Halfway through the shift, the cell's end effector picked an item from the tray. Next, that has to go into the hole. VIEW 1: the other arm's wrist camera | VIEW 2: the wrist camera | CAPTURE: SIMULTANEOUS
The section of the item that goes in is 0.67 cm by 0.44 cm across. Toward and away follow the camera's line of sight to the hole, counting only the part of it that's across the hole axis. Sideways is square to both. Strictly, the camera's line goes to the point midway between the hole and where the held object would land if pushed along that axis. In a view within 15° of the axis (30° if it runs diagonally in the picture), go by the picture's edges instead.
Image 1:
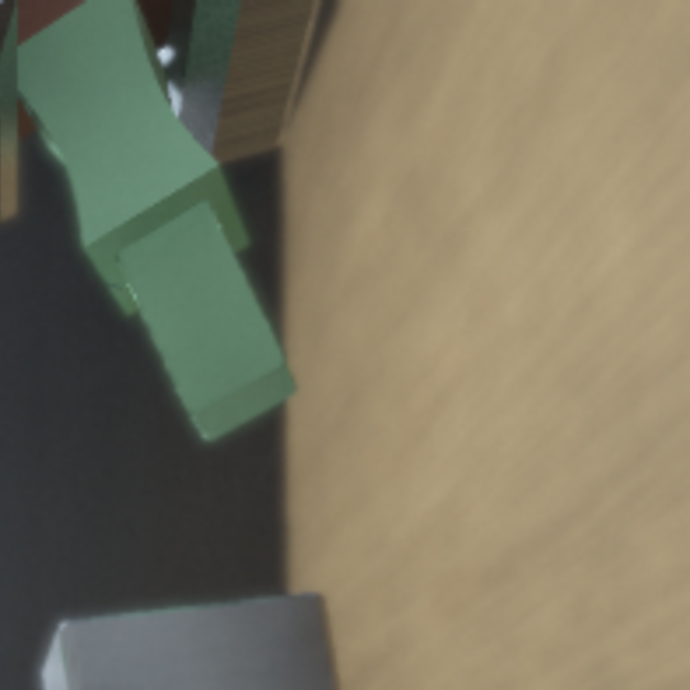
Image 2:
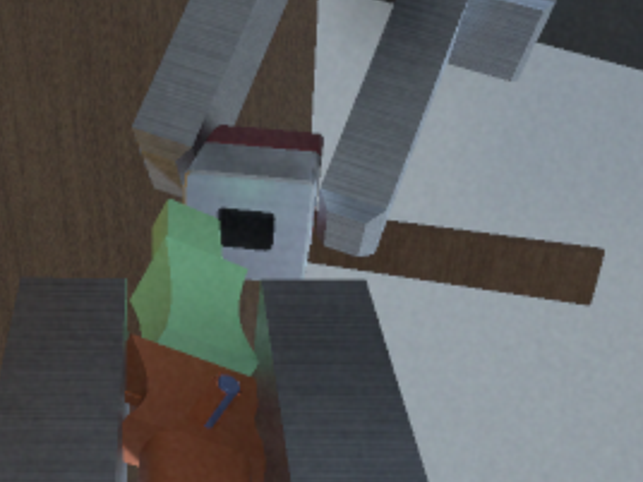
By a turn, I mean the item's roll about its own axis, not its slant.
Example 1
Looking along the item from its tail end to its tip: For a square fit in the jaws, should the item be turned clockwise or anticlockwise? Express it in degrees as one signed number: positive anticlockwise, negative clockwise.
25

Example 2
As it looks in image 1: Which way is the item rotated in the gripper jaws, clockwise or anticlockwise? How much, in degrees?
anticlockwise, 25 deg
